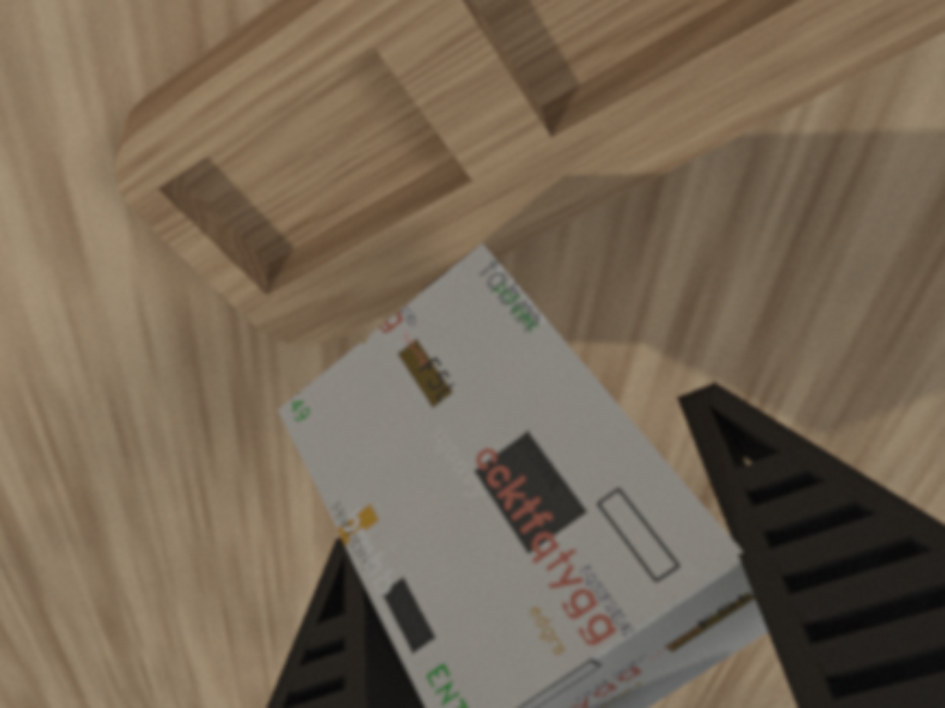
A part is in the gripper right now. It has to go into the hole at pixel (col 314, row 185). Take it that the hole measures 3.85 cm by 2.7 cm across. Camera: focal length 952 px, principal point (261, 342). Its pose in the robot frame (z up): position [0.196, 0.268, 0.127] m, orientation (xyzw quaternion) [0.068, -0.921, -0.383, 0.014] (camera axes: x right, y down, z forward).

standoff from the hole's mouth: 18 mm
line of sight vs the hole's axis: 35.7 degrees
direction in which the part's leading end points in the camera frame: [-0.34, -0.66, 0.67]
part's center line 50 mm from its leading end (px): (613, 657)
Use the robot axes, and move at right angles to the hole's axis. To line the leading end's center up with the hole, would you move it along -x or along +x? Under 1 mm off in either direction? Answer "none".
+x
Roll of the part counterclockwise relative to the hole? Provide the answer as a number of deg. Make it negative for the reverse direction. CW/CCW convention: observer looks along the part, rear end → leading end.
0.0
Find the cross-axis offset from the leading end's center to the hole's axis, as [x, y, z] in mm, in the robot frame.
[18.7, -17.4, 0.0]
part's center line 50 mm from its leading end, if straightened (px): (457, 684)
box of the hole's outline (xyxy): [157, 46, 473, 295]
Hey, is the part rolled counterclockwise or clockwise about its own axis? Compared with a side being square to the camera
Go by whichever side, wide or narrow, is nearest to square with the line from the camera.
counterclockwise
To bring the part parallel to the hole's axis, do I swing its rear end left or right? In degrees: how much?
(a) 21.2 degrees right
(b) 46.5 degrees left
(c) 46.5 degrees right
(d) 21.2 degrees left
d
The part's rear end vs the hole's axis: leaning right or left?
right
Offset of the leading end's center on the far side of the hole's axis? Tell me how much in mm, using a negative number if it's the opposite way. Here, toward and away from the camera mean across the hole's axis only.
22
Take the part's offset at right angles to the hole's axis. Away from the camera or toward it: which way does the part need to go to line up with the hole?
toward
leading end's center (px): (418, 365)
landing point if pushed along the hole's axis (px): (408, 286)
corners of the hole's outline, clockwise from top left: (157, 188), (373, 46), (473, 181), (266, 295)
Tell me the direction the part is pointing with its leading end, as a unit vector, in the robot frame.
[0.36, 0.06, -0.93]
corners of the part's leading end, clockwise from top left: (277, 408), (481, 242), (550, 324), (365, 466)
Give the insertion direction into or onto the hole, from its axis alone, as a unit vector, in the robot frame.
[0.00, 0.00, -1.00]
